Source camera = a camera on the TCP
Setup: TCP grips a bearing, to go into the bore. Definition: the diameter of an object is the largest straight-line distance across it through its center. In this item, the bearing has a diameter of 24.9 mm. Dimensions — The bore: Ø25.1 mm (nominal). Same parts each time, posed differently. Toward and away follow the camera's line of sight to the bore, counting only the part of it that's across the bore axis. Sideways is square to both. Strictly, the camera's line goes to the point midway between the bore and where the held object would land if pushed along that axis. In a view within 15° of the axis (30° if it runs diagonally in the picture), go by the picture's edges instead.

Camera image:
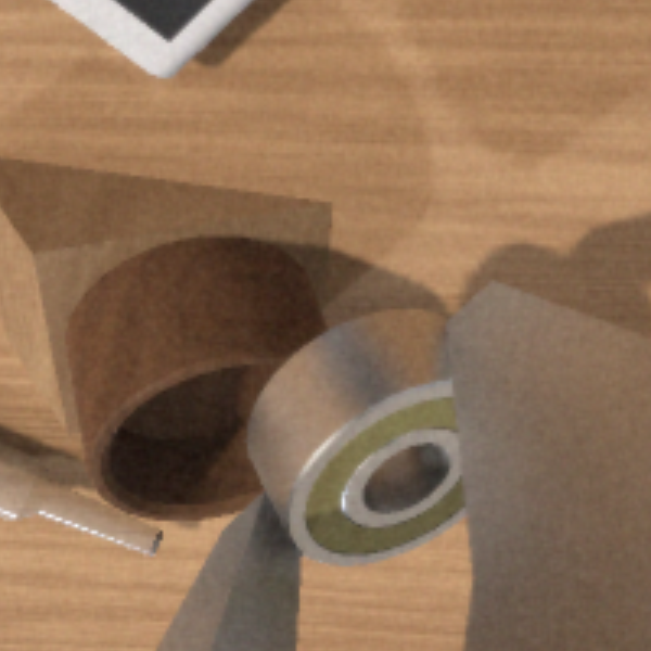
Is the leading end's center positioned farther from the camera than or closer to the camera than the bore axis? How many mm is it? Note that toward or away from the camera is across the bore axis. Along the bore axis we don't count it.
8.0 mm closer
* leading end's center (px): (362, 403)

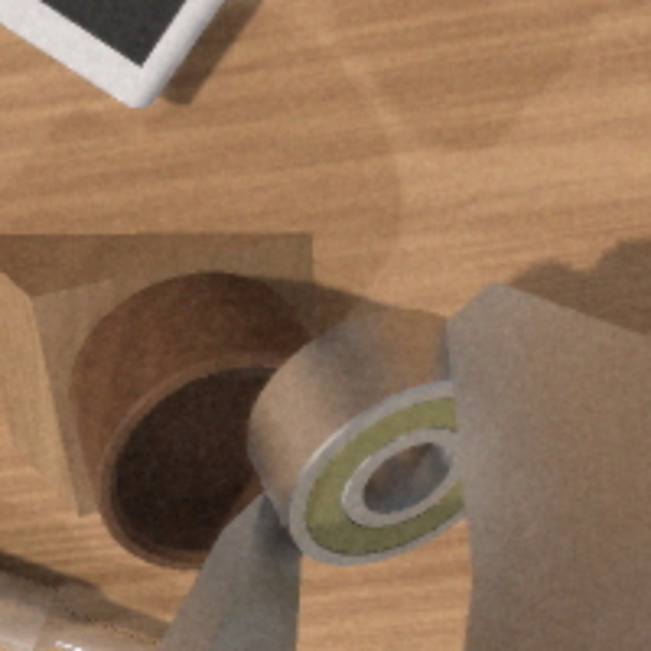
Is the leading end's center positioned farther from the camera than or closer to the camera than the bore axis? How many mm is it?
7.0 mm closer
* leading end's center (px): (362, 403)

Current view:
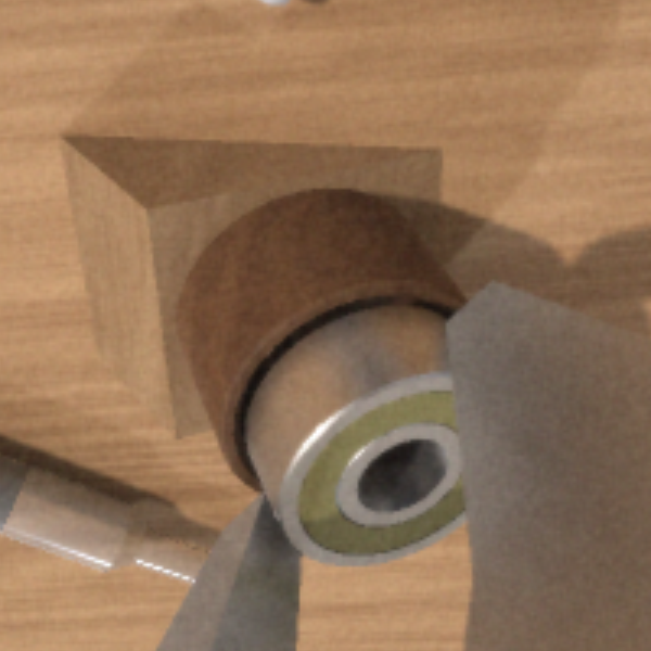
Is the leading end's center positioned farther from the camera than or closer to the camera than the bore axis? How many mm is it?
0.0 mm
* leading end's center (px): (363, 404)

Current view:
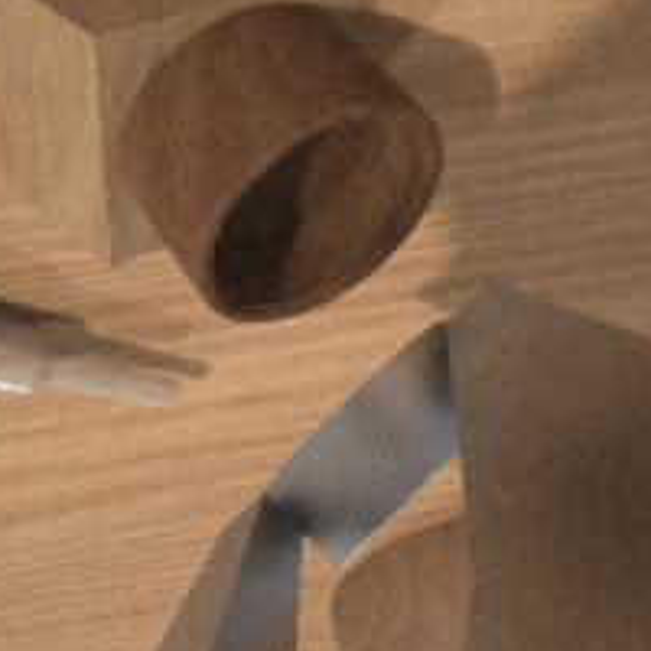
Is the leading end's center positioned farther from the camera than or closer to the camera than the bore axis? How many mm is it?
7.6 mm farther
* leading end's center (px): (357, 405)
